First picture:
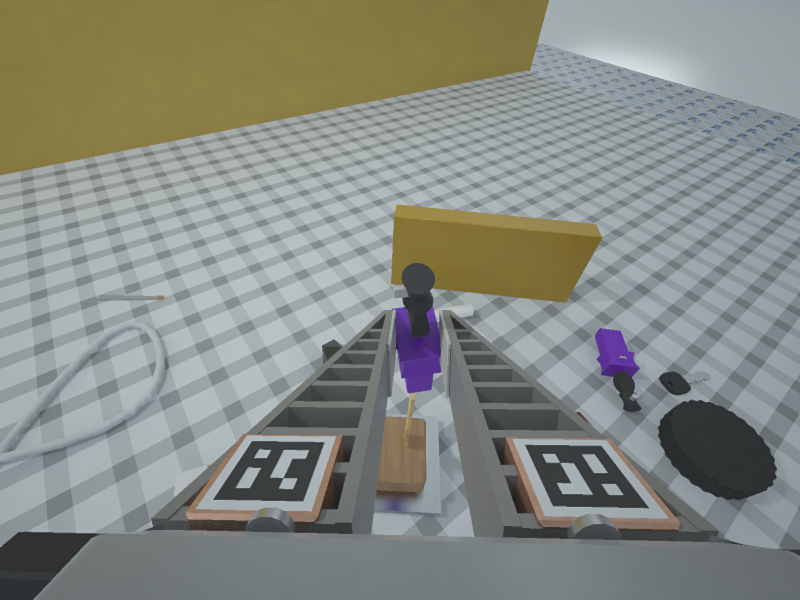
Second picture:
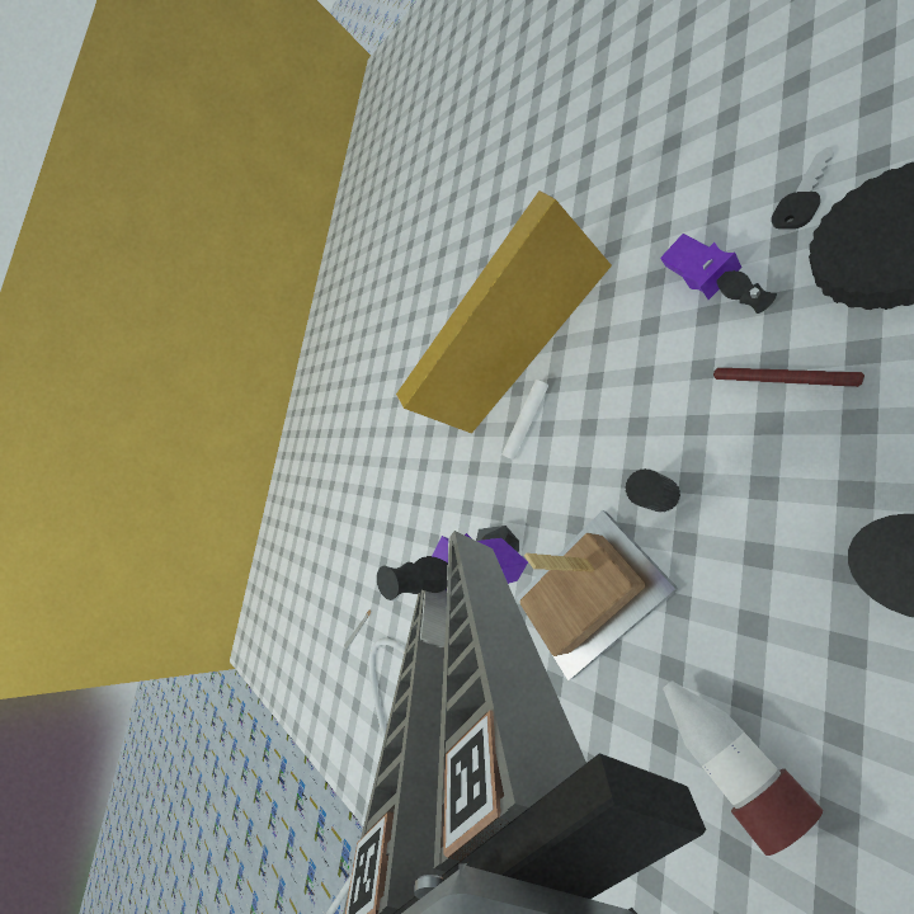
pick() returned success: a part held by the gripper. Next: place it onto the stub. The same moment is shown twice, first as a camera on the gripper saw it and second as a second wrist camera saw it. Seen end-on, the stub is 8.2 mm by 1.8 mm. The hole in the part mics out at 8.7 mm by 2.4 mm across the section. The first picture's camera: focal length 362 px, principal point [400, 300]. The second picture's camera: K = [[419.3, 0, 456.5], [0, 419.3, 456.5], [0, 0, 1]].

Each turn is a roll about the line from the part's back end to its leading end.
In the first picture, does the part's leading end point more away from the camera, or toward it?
away
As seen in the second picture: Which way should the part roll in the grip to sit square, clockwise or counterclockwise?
clockwise
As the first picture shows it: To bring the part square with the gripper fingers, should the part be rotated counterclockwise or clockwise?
clockwise
